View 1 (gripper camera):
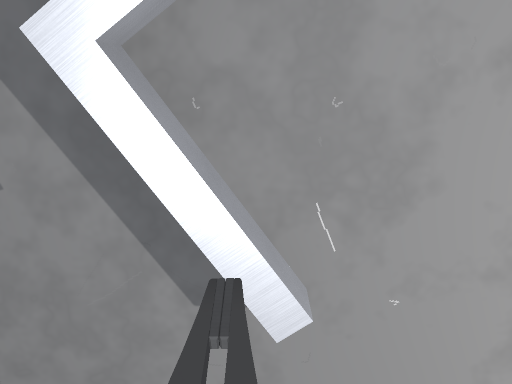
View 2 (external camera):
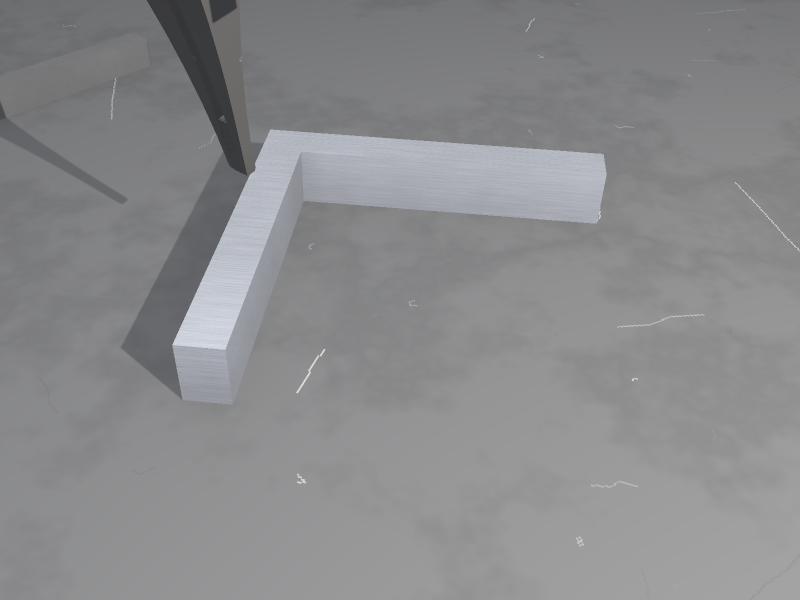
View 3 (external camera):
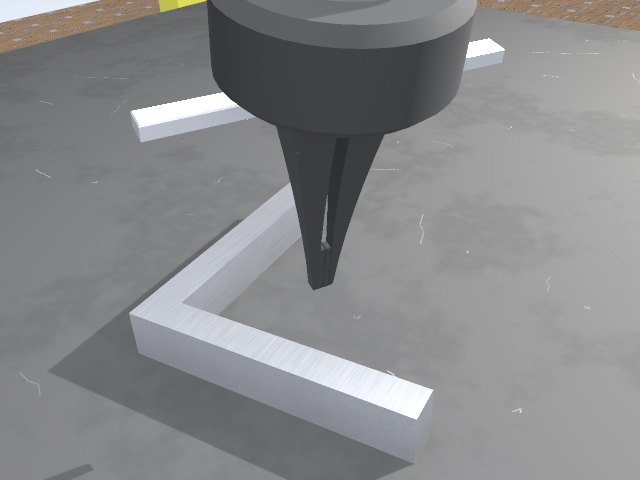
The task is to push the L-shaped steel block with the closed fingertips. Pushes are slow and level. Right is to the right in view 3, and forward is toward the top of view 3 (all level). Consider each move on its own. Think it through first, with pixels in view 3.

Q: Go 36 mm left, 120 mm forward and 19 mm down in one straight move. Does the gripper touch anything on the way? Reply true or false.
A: Path of the gripper's tip: [320, 284] to [262, 194]
Height above the table: 69 mm to 49 mm
Nothing is in the way.
Answer: false

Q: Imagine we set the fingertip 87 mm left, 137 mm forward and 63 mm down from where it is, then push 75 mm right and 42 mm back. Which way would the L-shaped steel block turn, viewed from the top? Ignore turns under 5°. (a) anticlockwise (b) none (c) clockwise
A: Center of mass: [257, 306]
Path: [192, 243] to [304, 276]
Looking along the push, its line passes 46 mm left of the center of mass.
Pushing on the left turns it clockwise.
Answer: c

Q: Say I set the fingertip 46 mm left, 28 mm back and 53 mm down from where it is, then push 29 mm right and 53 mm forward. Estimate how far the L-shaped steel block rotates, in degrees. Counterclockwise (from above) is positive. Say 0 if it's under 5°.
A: Center of mass: [257, 306]
Path: [220, 424] to [291, 342]
Looking along the push, its line passes 33 mm right of the center of mass.
Pushing on the right turns it counterclockwise.
Answer: 12

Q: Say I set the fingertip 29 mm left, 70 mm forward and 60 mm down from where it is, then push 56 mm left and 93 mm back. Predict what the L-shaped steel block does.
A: Center of mass: [257, 306]
Path: [273, 298] to [137, 427]
The line of the push goes through the center of mass.
That leaves almost no lever to turn it.
Answer: It slides along with almost no turn.

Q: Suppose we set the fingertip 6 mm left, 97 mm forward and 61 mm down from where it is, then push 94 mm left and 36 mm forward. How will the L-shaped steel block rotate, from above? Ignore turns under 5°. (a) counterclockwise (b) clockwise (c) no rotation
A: Center of mass: [257, 306]
Path: [314, 272] to [171, 245]
Looking along the push, its line passes 48 mm right of the center of mass.
Pushing on the right turns it counterclockwise.
Answer: a
